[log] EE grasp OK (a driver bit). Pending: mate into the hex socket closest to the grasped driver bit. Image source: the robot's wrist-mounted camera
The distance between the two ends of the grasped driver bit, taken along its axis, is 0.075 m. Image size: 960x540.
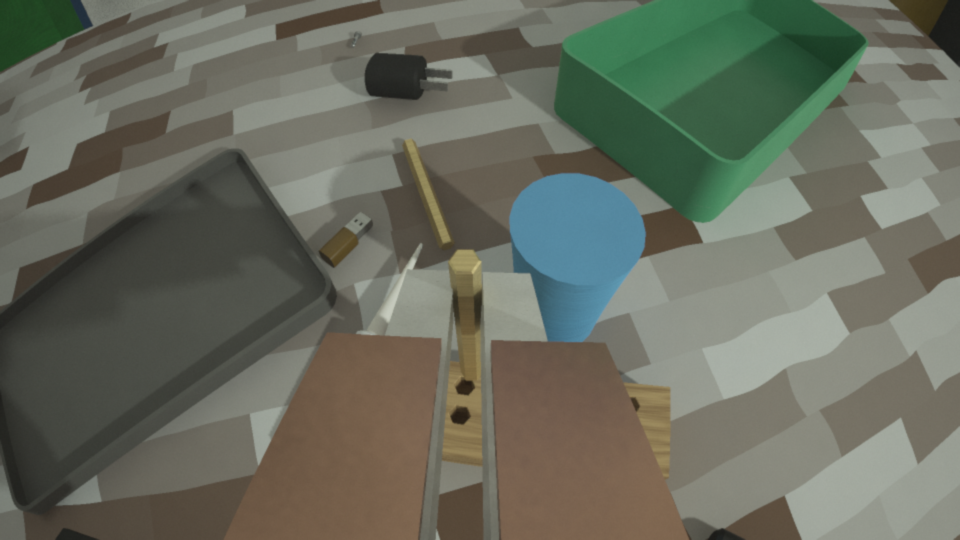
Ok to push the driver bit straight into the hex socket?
No. Twist the driver bit 7.4° clockwise, as seen from its top. Shift the driver bit 3.0 mm to the left and 0.9 mm further from the camera. Then guide it straight in.
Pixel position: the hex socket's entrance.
[464, 385]
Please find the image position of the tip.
[471, 372]
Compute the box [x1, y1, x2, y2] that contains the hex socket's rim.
[454, 376, 474, 395]
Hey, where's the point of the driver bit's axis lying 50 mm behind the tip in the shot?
[467, 309]
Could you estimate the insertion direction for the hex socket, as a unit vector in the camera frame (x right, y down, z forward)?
[0.00, 0.52, 0.85]
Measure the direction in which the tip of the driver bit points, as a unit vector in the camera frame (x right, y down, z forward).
[0.01, 0.52, 0.85]
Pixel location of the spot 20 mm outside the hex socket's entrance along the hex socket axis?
[463, 368]
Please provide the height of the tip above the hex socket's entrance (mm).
17.7 mm
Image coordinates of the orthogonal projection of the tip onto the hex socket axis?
[463, 370]
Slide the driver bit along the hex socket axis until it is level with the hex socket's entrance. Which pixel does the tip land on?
[472, 387]
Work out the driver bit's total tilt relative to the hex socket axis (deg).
0.7°
